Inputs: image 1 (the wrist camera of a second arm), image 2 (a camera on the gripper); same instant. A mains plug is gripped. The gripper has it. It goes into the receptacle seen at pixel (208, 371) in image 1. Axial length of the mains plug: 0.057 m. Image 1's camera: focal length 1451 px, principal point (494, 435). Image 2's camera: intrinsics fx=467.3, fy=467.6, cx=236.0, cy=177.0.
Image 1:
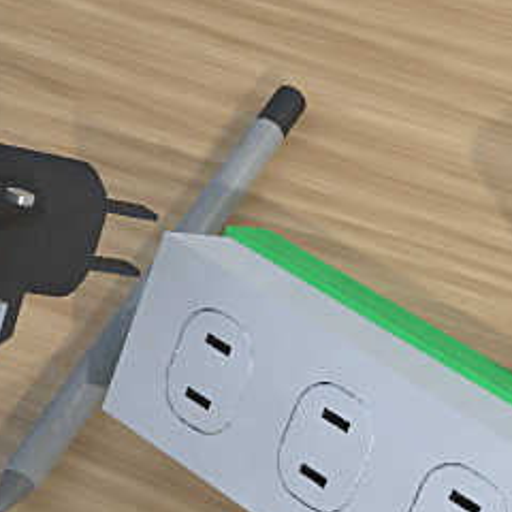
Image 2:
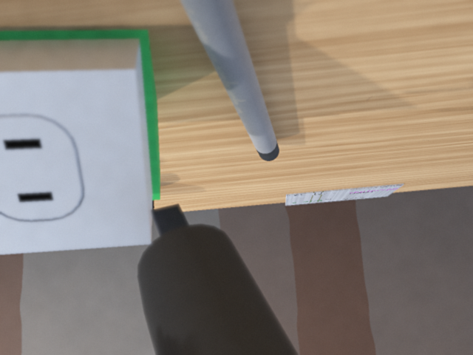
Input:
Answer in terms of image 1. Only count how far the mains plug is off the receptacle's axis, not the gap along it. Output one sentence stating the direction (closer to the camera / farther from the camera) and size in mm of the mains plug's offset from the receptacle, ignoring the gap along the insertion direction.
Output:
The mains plug is 17.6 mm farther from the camera.

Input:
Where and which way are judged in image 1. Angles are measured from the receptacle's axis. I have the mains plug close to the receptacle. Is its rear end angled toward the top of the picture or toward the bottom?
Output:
Top

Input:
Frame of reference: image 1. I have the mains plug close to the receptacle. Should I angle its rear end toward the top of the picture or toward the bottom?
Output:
Bottom

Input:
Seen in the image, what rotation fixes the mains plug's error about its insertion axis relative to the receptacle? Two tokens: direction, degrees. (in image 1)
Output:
clockwise 2.6

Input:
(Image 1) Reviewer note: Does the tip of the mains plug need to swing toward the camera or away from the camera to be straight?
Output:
The tip needs to swing 12.1° away from the camera.

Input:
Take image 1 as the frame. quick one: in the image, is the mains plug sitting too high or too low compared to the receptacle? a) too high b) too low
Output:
a

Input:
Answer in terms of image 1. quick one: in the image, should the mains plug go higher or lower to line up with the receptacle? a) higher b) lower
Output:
b
